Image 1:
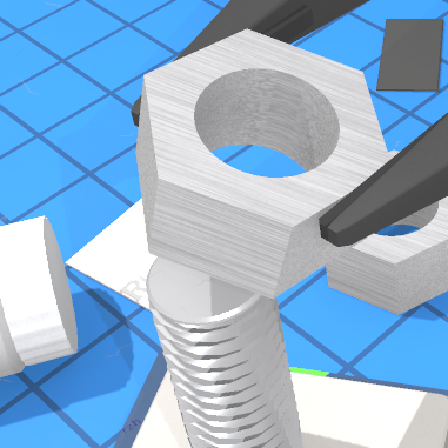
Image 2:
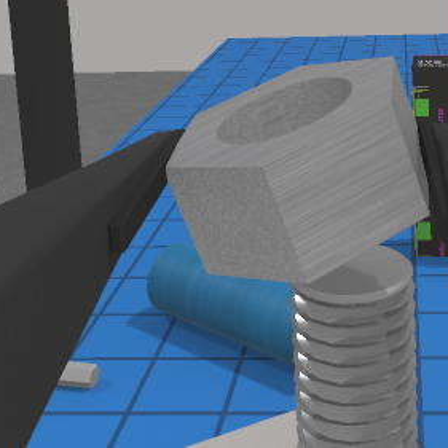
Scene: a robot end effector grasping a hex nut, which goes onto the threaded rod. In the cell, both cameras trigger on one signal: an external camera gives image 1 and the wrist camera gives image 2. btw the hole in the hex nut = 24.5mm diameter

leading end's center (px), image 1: (251, 196)
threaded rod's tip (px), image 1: (208, 272)
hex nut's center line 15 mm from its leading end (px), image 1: (263, 141)
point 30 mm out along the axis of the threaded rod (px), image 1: (180, 151)
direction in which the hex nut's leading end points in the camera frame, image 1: [-0.25, 0.67, 0.70]
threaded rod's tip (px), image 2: (351, 267)
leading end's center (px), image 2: (323, 212)
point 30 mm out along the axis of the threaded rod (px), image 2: (346, 113)
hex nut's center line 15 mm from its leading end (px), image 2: (294, 137)
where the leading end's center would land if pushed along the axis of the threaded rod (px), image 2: (326, 292)
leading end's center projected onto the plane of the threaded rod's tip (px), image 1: (261, 253)
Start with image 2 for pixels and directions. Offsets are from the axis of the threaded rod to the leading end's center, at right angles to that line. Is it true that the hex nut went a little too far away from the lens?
No
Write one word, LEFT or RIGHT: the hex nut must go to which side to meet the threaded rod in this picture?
RIGHT
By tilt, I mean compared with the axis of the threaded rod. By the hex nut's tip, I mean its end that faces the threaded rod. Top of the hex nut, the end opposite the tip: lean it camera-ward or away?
Away
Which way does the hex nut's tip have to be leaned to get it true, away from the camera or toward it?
Toward
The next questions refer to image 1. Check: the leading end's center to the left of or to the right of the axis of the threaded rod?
right
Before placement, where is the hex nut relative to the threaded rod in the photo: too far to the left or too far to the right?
It's too far to the right.
